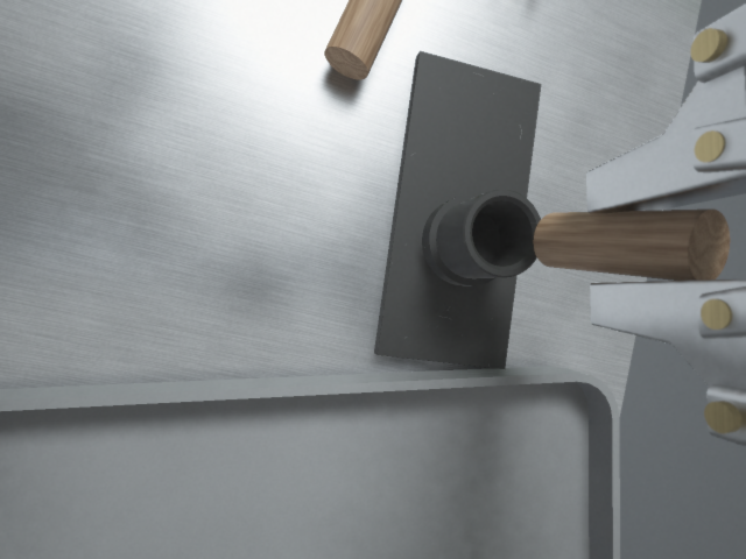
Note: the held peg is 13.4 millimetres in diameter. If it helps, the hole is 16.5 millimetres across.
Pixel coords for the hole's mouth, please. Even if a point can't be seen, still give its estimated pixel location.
(504, 233)
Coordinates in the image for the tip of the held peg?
(553, 240)
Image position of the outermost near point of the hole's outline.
(474, 238)
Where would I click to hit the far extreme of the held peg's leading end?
(572, 235)
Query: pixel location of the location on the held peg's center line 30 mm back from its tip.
(678, 245)
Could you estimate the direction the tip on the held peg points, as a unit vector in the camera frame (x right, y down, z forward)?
[-0.47, -0.11, 0.88]
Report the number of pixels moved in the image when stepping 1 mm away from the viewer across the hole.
3.7
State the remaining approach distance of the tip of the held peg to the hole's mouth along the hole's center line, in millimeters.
2.9 mm
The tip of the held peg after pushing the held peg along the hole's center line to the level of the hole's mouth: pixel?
(546, 241)
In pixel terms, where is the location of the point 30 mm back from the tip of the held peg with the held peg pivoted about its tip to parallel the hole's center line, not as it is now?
(650, 224)
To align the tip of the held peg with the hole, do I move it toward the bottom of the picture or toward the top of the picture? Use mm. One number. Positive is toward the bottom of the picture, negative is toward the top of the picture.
-3.9
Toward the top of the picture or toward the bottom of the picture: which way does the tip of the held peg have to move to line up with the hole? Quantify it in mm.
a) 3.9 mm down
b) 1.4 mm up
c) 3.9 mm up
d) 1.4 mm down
c
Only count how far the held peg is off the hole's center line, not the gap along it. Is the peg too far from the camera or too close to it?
Too far from the camera, by 11.1 mm.
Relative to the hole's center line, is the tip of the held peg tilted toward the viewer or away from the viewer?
toward
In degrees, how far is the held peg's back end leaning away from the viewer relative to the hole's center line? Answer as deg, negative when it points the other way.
13
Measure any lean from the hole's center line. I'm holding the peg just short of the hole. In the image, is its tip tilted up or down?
Up
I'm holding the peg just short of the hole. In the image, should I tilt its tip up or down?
Down
